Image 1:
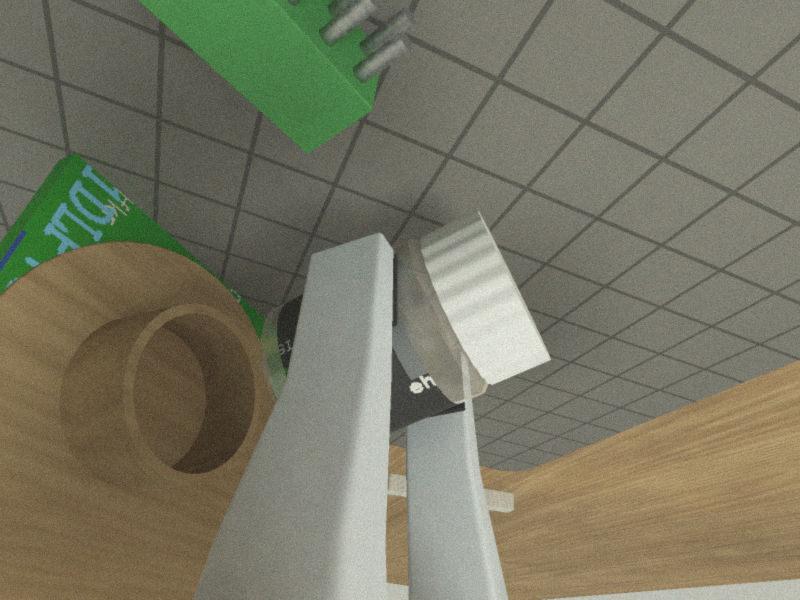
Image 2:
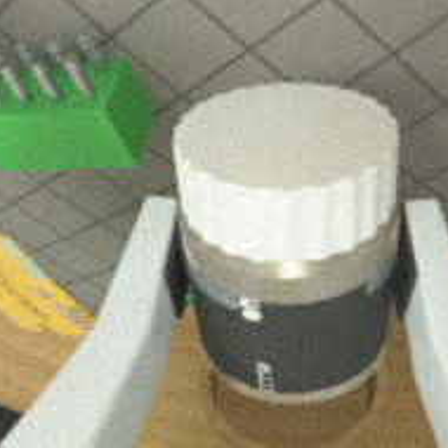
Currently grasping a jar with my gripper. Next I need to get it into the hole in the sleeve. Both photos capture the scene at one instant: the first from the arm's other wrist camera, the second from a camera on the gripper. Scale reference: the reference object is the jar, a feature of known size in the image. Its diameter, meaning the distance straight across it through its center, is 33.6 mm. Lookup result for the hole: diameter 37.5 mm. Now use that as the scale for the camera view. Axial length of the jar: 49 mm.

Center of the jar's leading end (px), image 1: (304, 381)
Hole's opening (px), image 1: (202, 390)
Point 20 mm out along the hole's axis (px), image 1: (270, 382)
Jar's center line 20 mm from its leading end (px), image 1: (385, 343)
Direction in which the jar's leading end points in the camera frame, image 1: [-0.87, 0.43, 0.23]
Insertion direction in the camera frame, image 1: [-0.91, 0.17, 0.39]
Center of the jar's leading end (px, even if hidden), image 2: (294, 339)
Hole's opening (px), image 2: (293, 377)
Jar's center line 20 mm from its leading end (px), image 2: (291, 269)
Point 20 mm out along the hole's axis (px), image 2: (294, 350)
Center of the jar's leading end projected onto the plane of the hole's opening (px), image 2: (293, 381)
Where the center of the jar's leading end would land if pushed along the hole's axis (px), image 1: (201, 394)
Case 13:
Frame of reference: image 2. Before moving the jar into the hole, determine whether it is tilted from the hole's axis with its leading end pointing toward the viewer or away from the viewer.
Toward
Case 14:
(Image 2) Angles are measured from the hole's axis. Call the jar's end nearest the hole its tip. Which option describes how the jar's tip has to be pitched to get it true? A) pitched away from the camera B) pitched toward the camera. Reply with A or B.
A
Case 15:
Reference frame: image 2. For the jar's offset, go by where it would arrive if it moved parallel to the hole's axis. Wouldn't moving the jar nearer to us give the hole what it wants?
No
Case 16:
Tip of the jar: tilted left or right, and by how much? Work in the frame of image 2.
Right by 2.8°
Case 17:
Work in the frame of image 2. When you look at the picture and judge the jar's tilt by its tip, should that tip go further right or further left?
The tip should go further left.
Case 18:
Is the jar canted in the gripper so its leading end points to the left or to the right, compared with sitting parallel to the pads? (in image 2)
Right
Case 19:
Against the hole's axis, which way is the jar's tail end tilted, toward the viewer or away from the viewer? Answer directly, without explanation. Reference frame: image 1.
Away
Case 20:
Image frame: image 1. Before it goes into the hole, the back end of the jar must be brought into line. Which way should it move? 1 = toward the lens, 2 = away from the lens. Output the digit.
1
